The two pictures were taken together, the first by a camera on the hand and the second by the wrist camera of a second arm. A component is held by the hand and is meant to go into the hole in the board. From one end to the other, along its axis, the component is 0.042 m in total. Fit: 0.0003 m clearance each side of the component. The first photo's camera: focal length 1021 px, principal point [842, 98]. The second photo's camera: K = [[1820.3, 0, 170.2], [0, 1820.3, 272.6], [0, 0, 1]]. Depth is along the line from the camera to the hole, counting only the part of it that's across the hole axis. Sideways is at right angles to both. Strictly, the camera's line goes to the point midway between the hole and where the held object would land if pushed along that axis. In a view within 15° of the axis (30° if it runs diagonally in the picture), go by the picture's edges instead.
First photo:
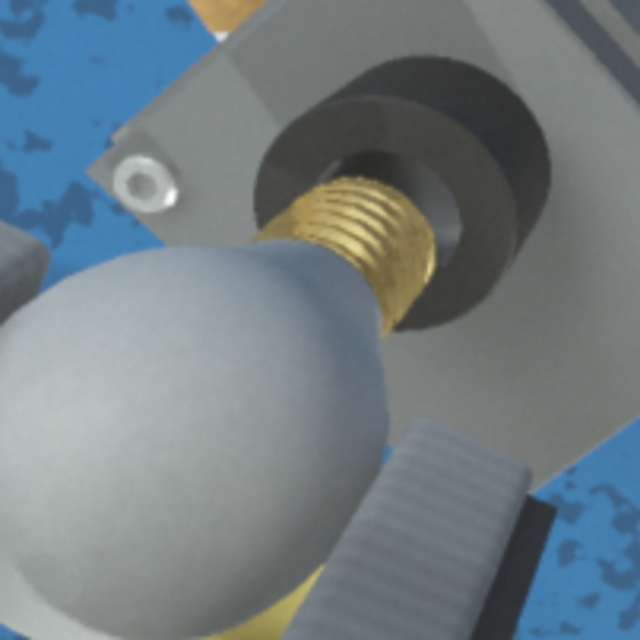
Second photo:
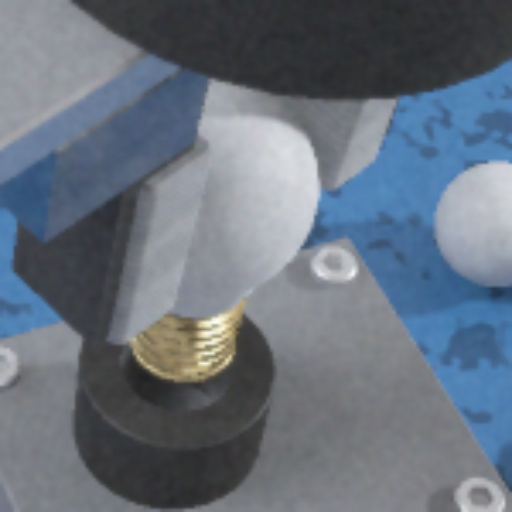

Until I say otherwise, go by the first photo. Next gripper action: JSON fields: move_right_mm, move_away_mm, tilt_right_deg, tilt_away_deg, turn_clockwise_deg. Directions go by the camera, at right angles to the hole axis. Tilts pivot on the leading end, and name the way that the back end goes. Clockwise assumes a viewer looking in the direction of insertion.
{"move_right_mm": 0.0, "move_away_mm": 0.0, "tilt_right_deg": 0, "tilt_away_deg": 0, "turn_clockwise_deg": 0}
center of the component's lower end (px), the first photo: [364, 242]
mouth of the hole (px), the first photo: [385, 219]
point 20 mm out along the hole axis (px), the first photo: [288, 323]
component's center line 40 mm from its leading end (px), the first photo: [77, 548]
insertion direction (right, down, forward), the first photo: [-0.04, -0.30, 0.95]
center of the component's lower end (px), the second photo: [181, 340]
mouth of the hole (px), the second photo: [178, 364]
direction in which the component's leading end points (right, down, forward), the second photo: [-0.09, 0.62, 0.78]
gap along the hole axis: 5 mm
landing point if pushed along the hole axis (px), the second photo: [178, 363]
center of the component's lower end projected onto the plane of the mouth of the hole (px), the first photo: [385, 219]
